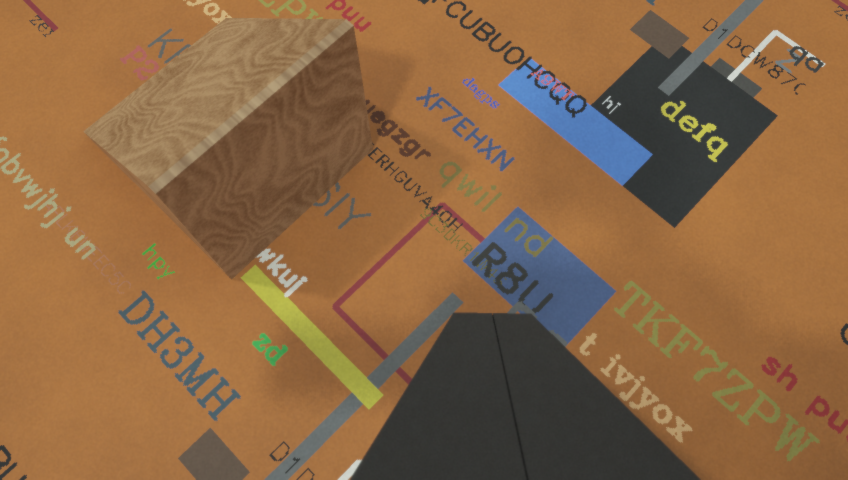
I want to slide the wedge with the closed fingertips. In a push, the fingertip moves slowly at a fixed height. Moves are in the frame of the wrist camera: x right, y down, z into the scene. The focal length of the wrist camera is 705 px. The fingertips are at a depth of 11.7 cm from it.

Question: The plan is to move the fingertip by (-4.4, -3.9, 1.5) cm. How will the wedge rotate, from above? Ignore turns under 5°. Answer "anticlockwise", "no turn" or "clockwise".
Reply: no turn

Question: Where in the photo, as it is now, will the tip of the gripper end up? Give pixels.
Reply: (247, 104)

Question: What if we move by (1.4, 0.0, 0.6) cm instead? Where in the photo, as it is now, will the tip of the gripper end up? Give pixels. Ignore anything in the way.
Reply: (569, 321)

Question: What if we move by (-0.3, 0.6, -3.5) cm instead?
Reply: (497, 413)

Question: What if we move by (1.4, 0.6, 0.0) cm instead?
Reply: (572, 358)

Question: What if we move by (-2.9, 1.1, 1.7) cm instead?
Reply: (328, 372)

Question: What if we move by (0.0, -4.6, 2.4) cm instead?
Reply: (479, 83)
